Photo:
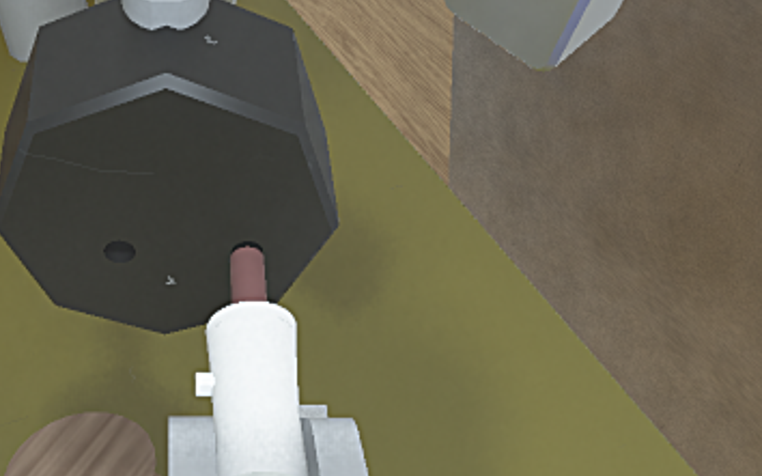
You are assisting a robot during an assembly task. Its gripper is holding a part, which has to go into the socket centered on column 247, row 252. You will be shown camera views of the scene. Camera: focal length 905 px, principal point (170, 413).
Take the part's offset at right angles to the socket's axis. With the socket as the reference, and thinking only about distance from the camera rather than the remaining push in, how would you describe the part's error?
Closer to the camera than the target
